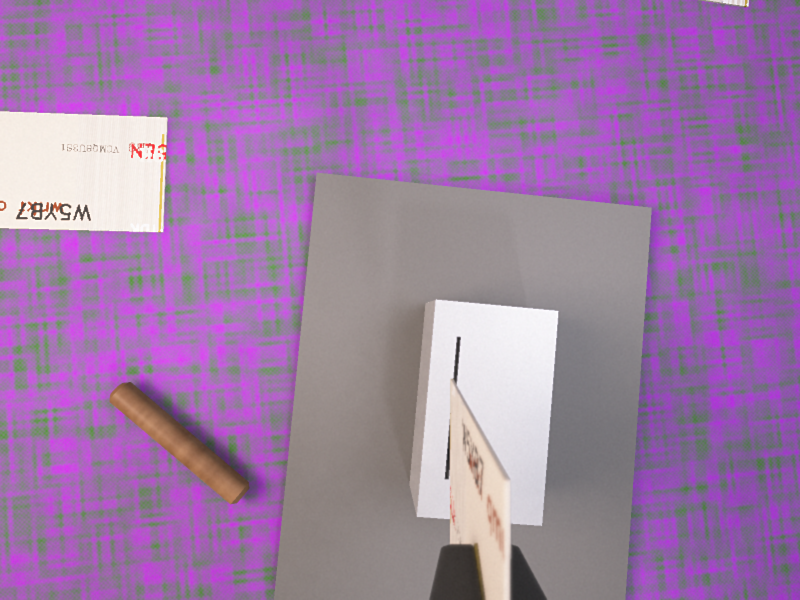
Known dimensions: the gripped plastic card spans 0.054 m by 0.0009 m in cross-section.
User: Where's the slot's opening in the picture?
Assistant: x=452, y=407
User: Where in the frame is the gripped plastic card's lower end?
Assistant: x=451, y=462
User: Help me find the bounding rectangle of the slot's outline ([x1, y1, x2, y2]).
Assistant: [444, 338, 460, 477]
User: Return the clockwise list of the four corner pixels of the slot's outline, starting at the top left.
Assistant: x=456, y=338, x=460, y=338, x=449, y=477, x=444, y=477
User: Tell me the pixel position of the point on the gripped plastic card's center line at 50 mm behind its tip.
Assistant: x=473, y=539
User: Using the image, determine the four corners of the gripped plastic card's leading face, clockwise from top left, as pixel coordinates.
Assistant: x=450, y=382, x=453, y=382, x=452, y=541, x=449, y=541
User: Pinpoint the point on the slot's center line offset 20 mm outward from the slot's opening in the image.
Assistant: x=461, y=416
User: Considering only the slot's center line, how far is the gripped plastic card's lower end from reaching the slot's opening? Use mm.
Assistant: Unclear from nearly end-on: about 20 to 42 mm. A look from the side would help.
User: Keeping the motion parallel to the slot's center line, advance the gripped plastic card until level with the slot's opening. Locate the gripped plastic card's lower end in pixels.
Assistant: x=438, y=439
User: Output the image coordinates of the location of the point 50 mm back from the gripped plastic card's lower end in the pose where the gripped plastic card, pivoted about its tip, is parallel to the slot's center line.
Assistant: x=485, y=523
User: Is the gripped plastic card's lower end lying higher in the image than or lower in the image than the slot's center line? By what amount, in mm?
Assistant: lower, 12 mm
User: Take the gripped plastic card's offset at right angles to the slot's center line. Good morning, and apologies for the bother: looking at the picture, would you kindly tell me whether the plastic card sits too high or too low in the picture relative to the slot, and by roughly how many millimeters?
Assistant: Too low, by 12 mm
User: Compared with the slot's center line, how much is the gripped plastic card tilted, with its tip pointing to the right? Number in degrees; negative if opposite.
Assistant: 3
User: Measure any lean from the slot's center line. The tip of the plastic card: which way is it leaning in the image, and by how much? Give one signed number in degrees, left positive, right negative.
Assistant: -3°
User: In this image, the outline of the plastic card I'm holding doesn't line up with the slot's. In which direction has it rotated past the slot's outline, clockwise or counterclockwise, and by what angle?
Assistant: Counterclockwise, 5°.
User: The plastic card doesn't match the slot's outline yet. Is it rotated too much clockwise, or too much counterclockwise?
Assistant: It's rotated too much counterclockwise.
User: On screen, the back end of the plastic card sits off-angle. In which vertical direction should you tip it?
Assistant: Up
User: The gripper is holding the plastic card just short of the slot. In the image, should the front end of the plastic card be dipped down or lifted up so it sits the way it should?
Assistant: down
